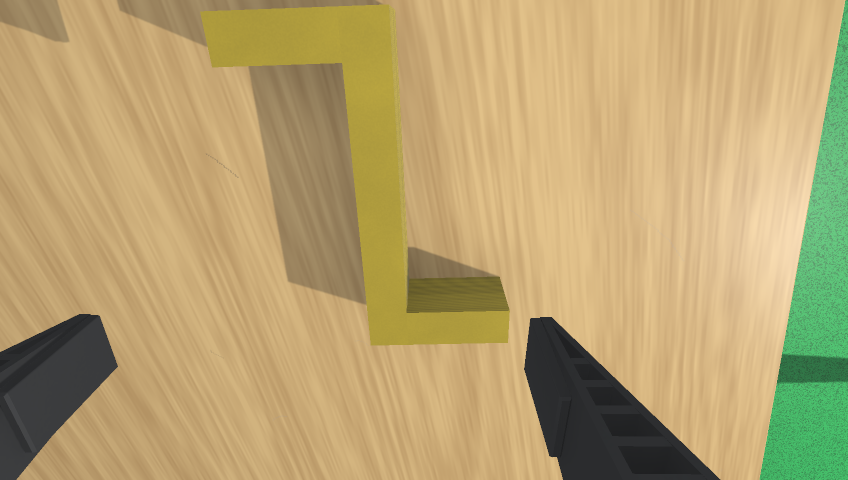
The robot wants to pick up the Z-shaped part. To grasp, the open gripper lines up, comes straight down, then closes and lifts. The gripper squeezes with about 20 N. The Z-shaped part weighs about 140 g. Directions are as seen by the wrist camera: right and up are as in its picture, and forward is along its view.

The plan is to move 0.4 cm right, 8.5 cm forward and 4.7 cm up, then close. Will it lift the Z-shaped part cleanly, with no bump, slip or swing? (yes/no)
yes

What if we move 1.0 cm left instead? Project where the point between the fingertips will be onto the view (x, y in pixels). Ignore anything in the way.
[278, 342]

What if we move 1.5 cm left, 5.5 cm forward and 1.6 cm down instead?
[313, 349]

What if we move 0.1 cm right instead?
[322, 342]
